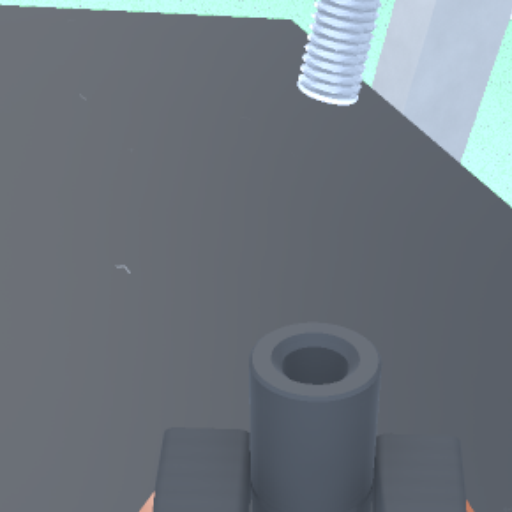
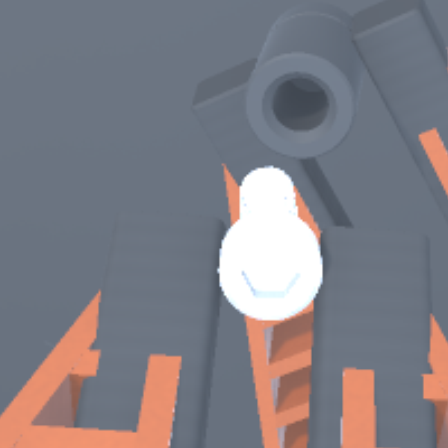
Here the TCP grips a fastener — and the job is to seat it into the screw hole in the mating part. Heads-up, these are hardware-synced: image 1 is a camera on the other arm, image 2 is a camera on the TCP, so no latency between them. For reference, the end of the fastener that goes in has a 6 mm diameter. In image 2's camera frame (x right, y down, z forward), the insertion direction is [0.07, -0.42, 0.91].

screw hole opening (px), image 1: [315, 357]
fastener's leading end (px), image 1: [327, 93]
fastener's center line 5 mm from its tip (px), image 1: [339, 39]
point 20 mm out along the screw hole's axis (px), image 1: [320, 191]
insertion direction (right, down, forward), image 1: [-0.06, 0.77, 0.63]
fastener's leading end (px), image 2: [267, 192]
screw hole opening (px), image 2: [299, 108]
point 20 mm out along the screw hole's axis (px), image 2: [280, 169]
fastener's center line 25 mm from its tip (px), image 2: [270, 263]
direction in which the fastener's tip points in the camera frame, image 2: [-0.08, -0.27, 0.96]
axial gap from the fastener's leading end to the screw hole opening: 29 mm
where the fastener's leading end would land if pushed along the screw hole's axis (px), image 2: [297, 98]
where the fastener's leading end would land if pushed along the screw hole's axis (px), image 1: [318, 351]
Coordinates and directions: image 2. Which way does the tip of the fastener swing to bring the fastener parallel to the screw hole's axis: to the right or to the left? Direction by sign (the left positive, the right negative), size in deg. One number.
-5
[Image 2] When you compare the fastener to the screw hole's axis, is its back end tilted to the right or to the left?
right
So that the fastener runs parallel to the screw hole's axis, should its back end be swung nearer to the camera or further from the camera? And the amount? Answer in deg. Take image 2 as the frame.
further, 11°
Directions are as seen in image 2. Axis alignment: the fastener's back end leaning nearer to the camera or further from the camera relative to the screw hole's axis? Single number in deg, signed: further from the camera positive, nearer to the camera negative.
-11
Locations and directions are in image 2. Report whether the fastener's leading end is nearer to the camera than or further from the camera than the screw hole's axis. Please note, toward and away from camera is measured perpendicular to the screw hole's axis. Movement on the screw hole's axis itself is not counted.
nearer
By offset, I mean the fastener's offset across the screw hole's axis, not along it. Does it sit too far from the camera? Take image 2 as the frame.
No.
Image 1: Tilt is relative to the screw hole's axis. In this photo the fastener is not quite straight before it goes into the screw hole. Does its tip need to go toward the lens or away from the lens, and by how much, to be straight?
Away from the lens, 5°
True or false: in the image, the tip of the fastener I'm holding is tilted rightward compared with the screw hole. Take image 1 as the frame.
False
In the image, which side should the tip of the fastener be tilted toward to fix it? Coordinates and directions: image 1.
Right
